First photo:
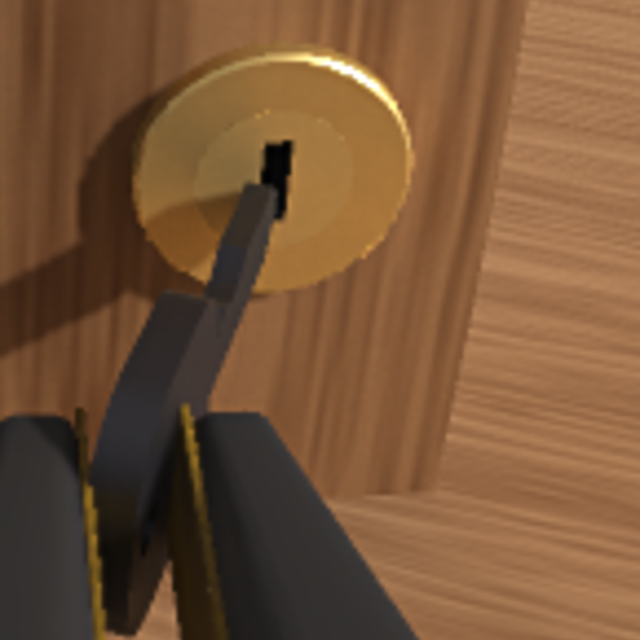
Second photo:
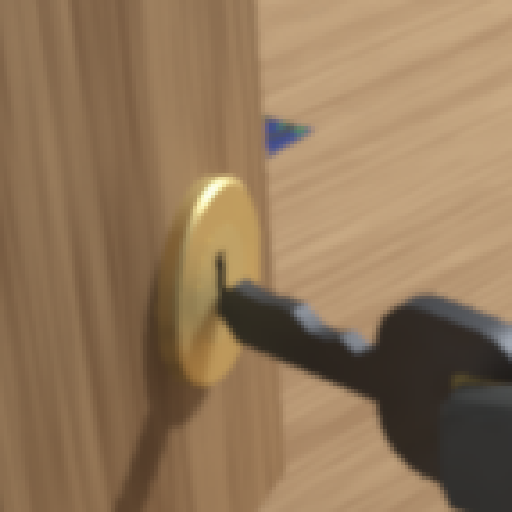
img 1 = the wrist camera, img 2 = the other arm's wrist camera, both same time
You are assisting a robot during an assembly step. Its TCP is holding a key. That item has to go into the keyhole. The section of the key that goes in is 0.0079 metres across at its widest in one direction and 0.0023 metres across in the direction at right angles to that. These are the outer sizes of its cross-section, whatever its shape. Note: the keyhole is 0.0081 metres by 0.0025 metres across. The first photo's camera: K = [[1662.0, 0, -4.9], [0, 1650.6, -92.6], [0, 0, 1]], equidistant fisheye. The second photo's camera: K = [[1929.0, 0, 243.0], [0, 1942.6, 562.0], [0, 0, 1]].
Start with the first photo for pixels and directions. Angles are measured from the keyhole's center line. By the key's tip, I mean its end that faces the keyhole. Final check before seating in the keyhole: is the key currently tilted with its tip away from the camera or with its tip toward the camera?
It is tilted with its tip 7° away from the camera.
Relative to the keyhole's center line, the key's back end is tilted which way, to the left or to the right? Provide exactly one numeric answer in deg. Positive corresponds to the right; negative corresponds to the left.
-20
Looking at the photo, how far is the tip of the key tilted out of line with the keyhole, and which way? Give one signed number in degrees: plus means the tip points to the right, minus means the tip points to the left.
20°
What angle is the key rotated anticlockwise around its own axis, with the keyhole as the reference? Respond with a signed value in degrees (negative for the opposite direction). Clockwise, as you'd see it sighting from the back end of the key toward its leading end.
0
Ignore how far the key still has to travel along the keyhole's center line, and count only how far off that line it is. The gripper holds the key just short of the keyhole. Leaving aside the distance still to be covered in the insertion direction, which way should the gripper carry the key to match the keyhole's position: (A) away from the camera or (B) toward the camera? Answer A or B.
B
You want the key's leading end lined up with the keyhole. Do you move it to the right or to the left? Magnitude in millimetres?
right, 1.5 mm
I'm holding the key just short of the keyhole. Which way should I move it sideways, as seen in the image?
Right.
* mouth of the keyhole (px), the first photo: [274, 181]
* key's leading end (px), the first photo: [262, 202]
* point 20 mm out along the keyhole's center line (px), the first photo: [316, 320]
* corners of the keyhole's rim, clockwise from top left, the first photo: [264, 141], [294, 140], [284, 220], [255, 221]
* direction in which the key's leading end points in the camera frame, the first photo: [0.34, -0.36, 0.87]
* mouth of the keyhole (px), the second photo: [221, 284]
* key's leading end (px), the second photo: [223, 301]
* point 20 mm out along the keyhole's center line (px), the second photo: [381, 307]
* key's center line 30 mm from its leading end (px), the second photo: [420, 384]
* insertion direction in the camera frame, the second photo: [-0.92, -0.18, 0.35]
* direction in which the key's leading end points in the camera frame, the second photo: [-0.72, -0.37, 0.59]
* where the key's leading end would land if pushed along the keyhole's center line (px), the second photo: [219, 301]
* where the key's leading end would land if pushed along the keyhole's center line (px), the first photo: [261, 198]
